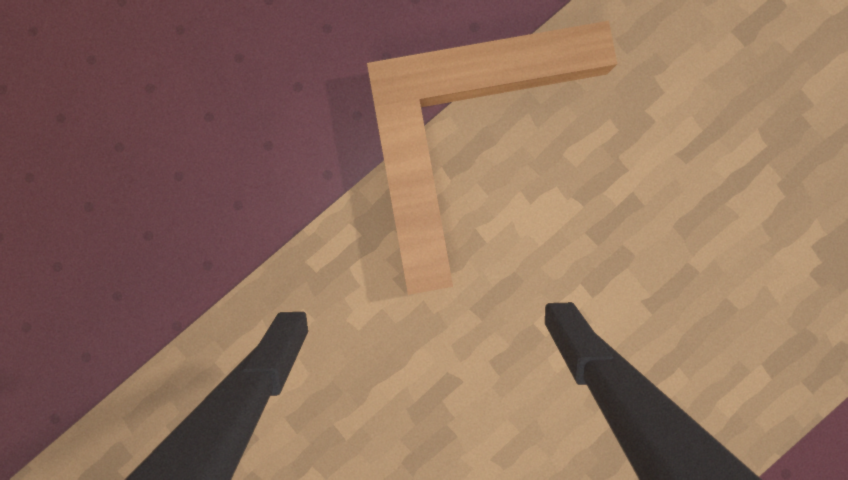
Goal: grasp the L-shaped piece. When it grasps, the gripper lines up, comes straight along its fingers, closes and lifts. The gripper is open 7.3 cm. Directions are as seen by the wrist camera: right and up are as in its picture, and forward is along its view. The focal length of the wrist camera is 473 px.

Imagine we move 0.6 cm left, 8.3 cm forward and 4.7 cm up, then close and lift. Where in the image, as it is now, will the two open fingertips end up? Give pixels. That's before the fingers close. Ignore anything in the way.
[336, 195] and [487, 190]

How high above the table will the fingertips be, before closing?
0.8 cm

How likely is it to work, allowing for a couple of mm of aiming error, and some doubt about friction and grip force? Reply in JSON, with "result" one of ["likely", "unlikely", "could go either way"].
{"result": "likely"}

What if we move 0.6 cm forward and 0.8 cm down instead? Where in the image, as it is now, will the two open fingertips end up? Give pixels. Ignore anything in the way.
[312, 344] and [539, 336]

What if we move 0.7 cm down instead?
[307, 346] and [544, 338]
